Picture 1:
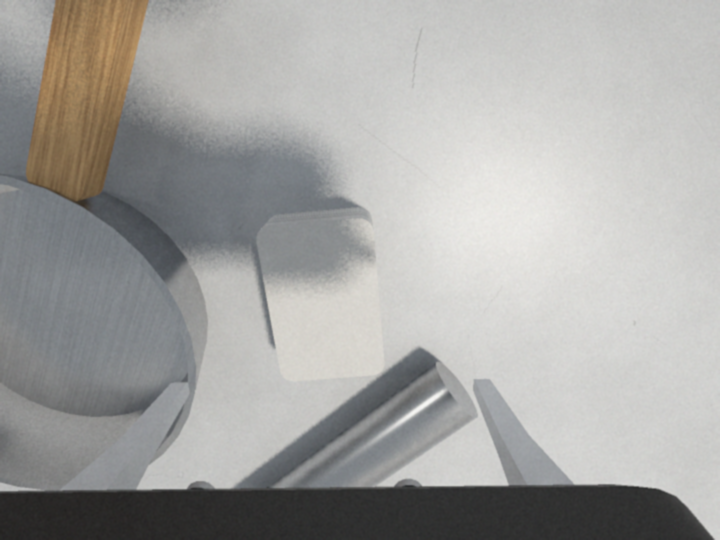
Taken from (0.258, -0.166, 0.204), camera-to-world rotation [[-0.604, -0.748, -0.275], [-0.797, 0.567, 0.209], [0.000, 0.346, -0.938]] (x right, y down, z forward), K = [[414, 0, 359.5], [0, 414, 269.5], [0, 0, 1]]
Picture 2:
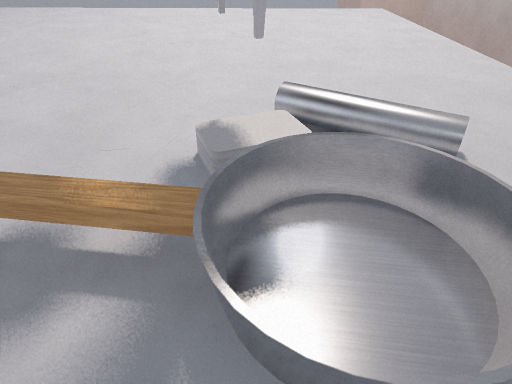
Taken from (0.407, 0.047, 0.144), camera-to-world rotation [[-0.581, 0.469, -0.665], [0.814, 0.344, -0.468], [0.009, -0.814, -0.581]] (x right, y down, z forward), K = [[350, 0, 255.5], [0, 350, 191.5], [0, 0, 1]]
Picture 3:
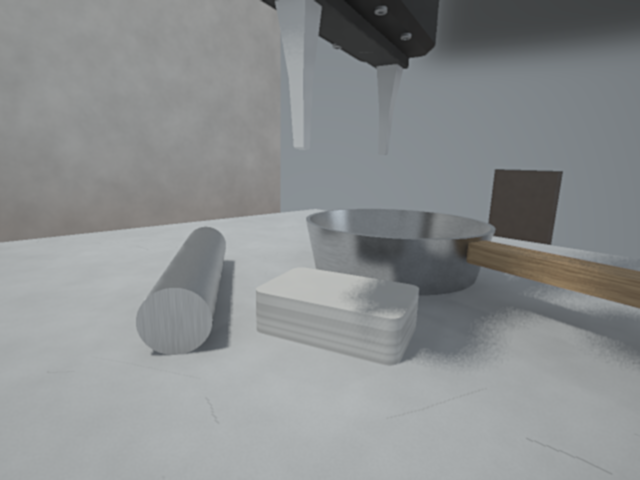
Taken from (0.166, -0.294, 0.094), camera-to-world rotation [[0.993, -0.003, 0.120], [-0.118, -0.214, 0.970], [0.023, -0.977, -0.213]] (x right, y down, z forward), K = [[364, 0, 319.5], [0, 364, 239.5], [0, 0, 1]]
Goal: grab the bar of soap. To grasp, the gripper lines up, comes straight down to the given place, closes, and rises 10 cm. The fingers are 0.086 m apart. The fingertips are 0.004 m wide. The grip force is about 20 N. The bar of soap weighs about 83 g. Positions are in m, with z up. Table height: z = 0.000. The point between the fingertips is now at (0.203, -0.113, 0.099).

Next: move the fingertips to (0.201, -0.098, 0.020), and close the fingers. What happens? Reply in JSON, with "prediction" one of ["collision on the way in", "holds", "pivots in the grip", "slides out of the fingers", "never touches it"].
{"prediction": "holds"}

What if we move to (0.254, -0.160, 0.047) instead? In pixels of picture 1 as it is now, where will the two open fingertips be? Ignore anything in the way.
(233, 139) and (471, 136)

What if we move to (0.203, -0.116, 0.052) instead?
(237, 313) and (449, 311)
